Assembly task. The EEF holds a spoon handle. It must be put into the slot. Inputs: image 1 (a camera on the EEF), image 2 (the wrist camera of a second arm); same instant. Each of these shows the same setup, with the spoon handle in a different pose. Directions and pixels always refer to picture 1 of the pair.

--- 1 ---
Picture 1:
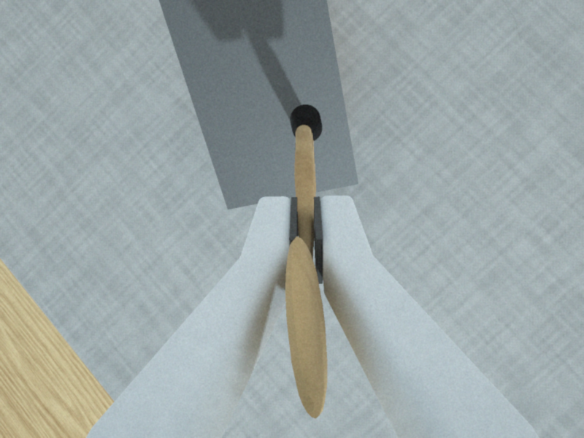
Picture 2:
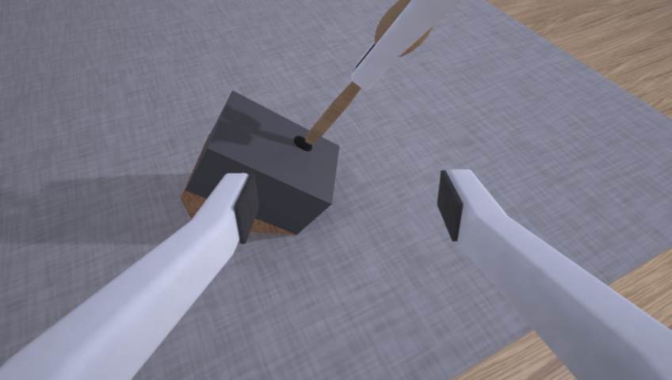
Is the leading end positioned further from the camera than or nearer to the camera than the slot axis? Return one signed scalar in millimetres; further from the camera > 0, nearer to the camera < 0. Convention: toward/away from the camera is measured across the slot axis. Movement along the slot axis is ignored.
2.4
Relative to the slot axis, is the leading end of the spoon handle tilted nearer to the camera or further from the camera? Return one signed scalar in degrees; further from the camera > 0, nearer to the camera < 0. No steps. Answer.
0
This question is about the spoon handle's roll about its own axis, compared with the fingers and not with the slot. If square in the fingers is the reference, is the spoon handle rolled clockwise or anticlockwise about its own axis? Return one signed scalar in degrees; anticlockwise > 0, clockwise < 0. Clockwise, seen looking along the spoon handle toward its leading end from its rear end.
11
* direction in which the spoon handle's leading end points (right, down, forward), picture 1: [0.02, -0.49, 0.87]

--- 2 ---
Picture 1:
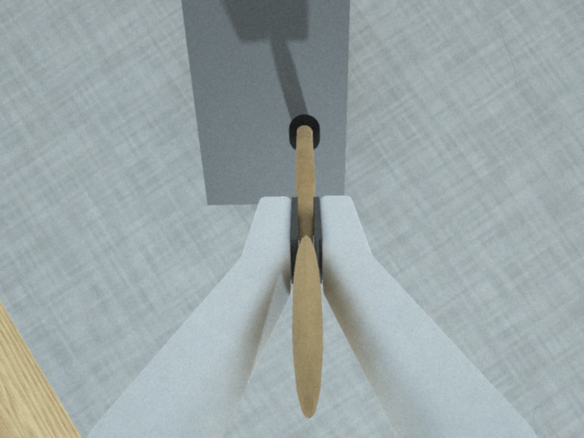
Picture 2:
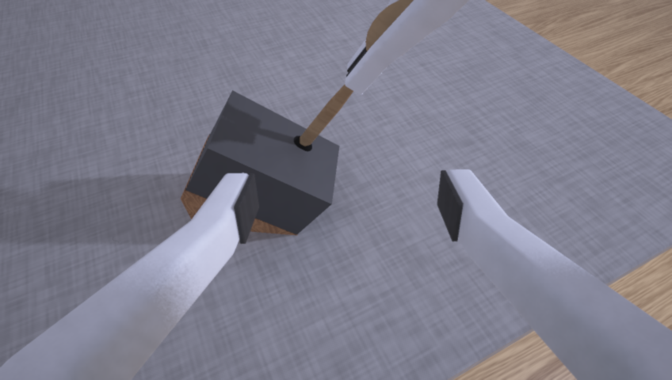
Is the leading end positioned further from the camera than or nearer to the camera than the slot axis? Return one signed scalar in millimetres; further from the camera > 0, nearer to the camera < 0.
0.0
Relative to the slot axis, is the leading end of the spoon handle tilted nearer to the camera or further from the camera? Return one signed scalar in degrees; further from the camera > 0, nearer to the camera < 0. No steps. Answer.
0
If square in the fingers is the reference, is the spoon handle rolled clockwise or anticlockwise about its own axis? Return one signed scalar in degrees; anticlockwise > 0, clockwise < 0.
0
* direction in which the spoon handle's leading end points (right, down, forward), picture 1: [0.02, -0.48, 0.88]
